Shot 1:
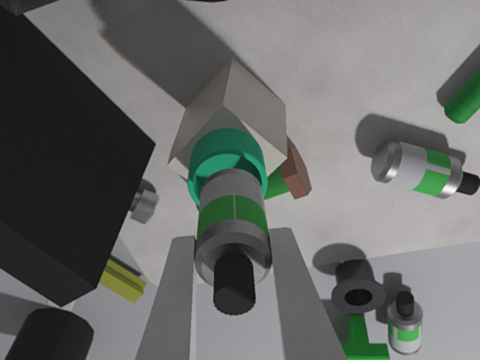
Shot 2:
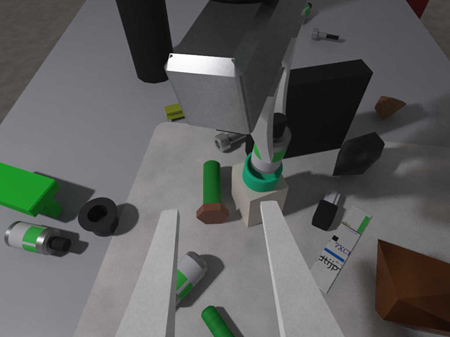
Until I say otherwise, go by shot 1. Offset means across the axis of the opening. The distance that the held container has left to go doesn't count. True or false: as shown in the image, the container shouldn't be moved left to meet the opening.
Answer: False
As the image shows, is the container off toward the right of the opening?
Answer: Yes
